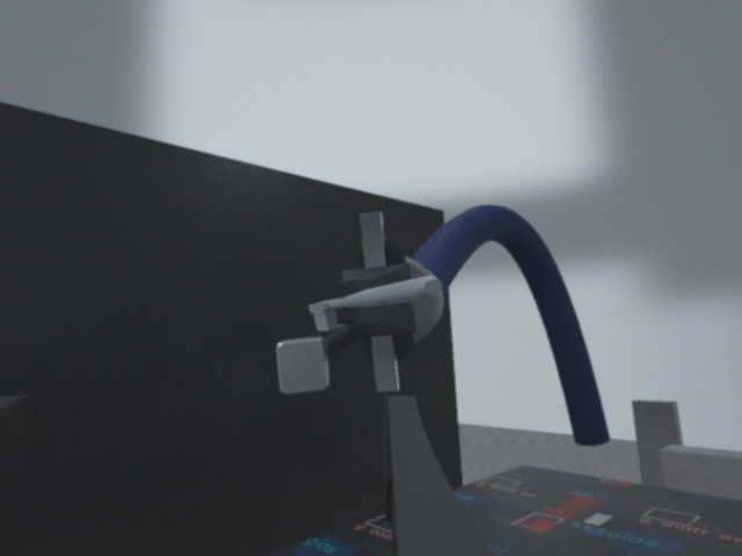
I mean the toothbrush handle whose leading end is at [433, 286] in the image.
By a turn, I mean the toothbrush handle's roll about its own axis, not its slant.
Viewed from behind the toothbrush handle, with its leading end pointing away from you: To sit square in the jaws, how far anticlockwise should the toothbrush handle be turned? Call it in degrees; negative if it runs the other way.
+9

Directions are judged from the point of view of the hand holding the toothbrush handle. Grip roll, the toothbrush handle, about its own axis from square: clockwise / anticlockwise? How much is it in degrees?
clockwise, 9 degrees

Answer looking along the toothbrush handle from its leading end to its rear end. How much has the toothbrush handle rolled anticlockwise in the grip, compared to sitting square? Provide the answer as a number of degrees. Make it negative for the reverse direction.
+9

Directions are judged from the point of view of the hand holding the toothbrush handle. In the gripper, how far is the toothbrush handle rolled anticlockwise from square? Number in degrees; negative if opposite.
-9
